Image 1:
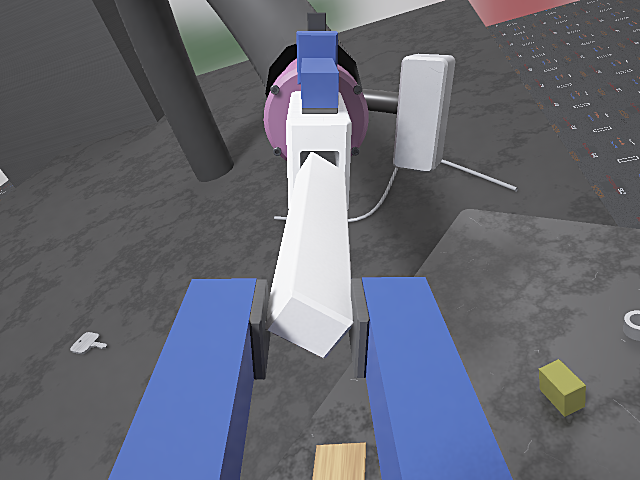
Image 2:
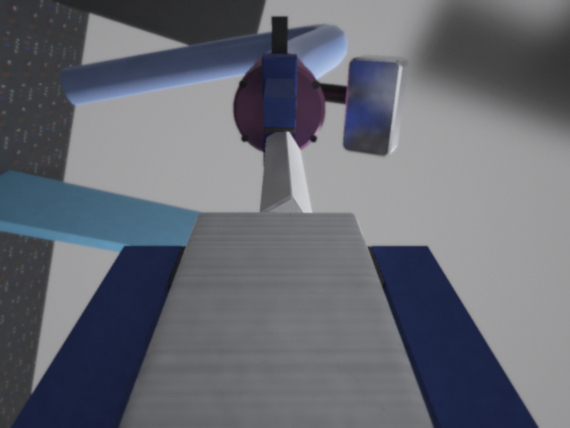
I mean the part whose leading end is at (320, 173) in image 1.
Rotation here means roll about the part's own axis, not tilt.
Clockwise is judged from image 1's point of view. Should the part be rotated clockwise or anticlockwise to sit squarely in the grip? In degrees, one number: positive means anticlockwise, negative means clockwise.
32
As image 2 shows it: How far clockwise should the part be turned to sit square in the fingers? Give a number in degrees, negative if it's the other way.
32
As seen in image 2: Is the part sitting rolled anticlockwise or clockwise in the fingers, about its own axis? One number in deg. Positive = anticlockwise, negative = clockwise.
32
